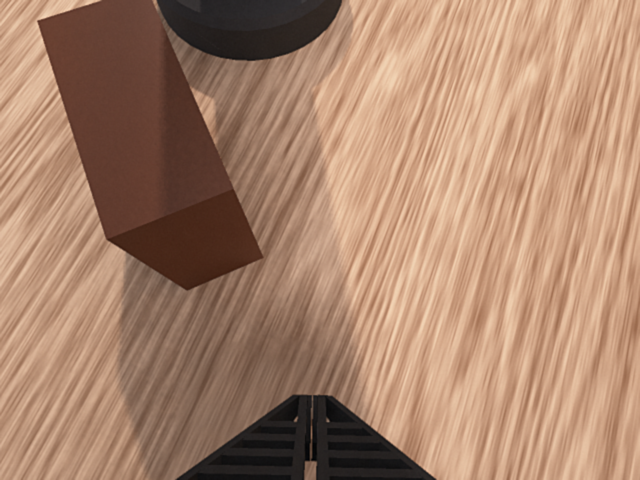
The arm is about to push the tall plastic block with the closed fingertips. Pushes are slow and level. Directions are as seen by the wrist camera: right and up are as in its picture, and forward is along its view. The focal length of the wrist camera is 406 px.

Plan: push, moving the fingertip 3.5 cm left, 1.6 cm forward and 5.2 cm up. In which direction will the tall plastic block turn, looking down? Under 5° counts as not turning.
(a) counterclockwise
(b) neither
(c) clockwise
b

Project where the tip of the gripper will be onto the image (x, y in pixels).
[196, 205]

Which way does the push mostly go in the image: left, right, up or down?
up

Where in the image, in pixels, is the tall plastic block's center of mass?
[169, 159]
